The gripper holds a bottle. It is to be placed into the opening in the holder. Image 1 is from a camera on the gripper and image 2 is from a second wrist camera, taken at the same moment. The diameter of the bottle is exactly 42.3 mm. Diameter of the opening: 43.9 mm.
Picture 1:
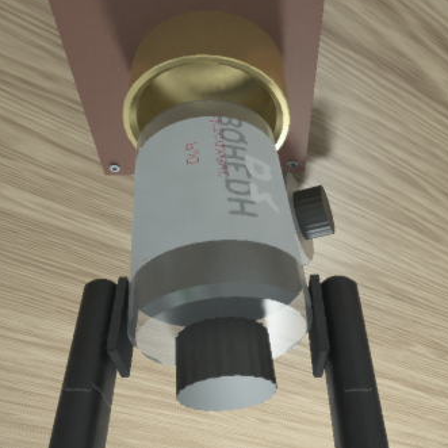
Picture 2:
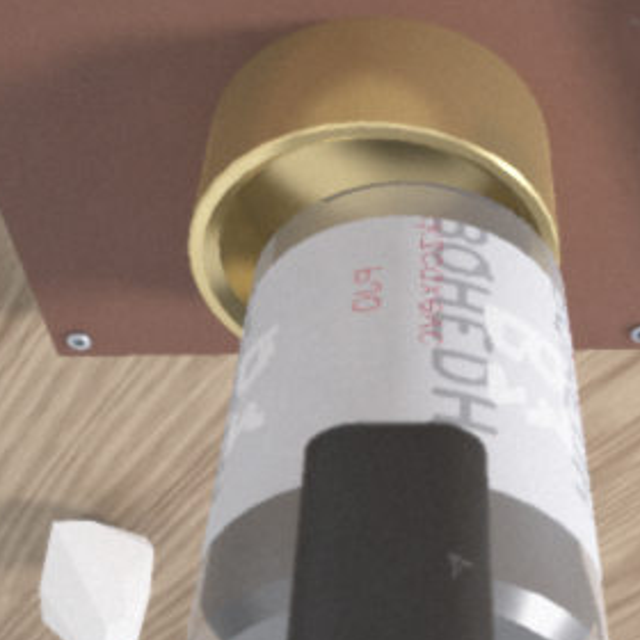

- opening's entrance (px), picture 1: x=206, y=124
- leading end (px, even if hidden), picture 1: x=205, y=147
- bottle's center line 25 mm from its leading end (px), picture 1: x=211, y=212
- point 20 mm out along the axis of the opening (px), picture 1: x=203, y=173
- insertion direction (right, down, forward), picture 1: [0.02, -0.72, 0.70]
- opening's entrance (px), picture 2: x=373, y=268
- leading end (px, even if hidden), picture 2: x=407, y=297
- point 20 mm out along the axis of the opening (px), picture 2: x=368, y=381
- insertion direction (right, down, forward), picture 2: [0.02, -0.72, 0.70]
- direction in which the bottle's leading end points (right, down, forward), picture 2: [0.03, -0.65, 0.76]
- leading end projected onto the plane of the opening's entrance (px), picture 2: x=408, y=269
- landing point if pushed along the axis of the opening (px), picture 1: x=206, y=135
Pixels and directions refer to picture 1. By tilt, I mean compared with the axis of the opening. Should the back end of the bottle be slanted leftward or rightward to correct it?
It should be slanted leftward.
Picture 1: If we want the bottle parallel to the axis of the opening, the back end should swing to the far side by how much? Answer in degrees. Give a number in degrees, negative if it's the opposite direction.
1
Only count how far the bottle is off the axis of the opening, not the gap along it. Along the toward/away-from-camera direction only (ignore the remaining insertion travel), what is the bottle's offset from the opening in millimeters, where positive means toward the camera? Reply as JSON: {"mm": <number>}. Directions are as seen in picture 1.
{"mm": -4.8}
